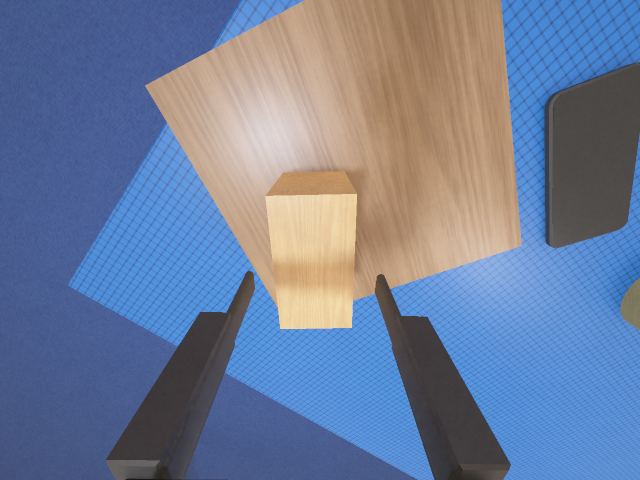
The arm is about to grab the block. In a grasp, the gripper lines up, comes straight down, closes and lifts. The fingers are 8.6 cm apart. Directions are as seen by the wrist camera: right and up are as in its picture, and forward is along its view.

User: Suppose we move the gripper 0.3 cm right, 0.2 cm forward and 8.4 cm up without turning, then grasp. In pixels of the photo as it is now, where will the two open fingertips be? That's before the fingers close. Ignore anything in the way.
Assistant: (259, 163) and (378, 167)

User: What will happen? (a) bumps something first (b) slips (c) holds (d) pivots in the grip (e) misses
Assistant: e

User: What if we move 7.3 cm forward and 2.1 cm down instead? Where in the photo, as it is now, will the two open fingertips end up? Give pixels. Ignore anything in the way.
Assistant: (273, 290) and (359, 292)

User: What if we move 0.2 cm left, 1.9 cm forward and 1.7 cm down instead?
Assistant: (258, 298) and (367, 300)
